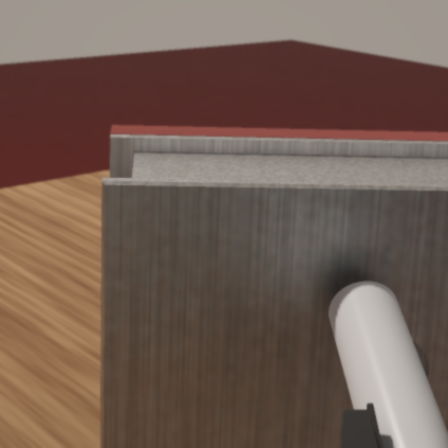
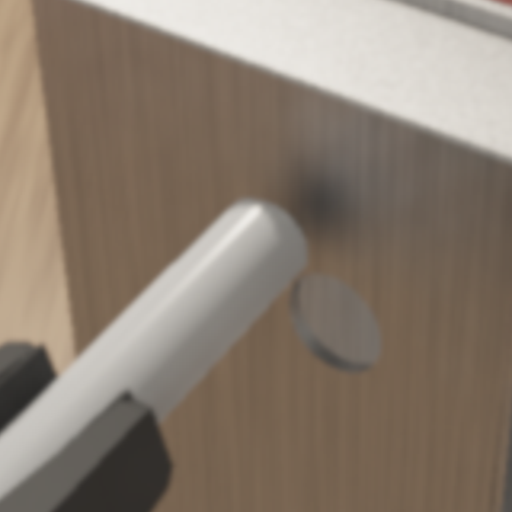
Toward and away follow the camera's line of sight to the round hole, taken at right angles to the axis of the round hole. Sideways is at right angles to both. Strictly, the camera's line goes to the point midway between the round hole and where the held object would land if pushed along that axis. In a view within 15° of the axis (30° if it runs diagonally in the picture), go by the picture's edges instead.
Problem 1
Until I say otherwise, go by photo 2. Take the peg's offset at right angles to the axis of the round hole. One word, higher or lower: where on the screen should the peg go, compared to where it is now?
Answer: lower
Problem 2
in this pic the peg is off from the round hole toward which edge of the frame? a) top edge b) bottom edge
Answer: a
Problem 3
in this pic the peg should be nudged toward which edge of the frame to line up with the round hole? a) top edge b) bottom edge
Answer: b
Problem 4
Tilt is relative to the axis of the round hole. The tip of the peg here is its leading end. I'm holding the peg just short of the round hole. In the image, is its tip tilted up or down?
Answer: Up
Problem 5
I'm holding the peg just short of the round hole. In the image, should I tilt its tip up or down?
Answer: Down
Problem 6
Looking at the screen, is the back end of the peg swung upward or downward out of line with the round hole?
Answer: downward
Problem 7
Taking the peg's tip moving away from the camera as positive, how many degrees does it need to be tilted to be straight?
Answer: 9°
